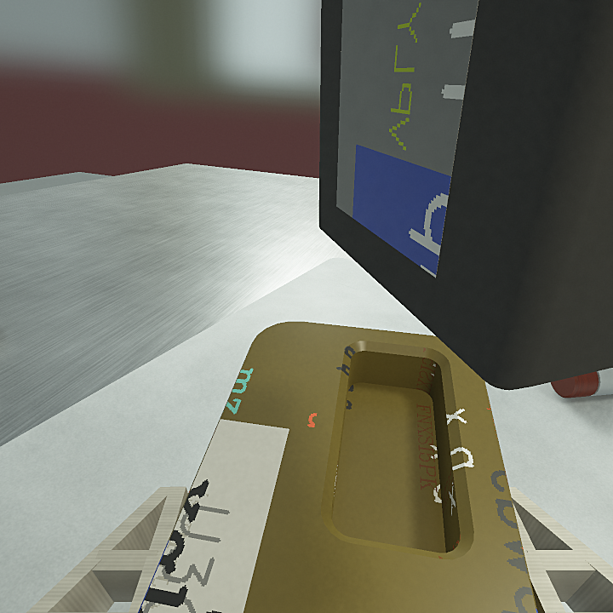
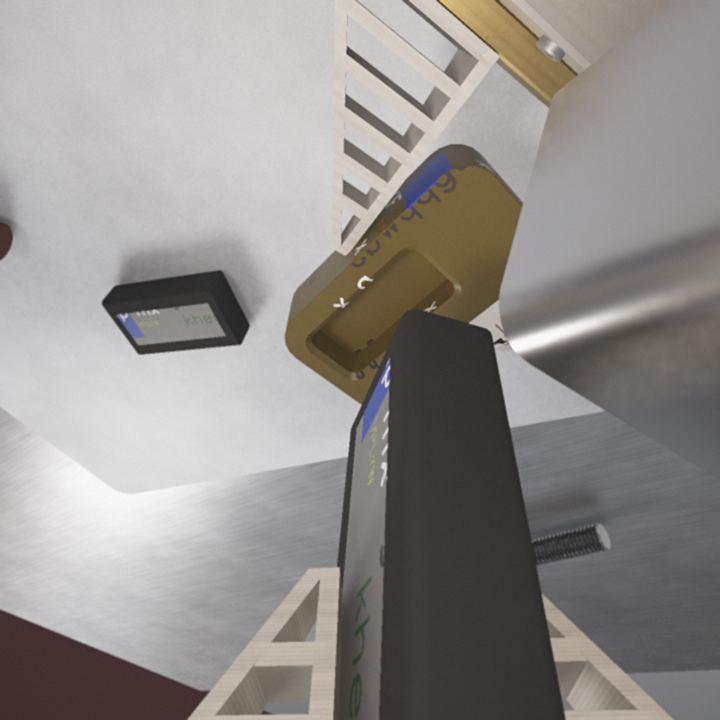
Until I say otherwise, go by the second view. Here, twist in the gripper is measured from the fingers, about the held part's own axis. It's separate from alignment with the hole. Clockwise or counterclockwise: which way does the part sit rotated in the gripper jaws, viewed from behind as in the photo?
Clockwise
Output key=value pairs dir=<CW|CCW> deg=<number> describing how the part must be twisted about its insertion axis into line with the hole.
dir=CW deg=27.1
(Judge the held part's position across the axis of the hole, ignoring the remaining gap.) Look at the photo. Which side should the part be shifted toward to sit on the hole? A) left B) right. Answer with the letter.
A
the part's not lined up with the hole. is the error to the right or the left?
to the right
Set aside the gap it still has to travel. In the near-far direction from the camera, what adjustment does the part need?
Move it farther from the camera.
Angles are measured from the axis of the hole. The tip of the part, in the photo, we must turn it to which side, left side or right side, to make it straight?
left
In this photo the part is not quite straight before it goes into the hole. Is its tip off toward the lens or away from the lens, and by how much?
Toward the lens, 5.8°
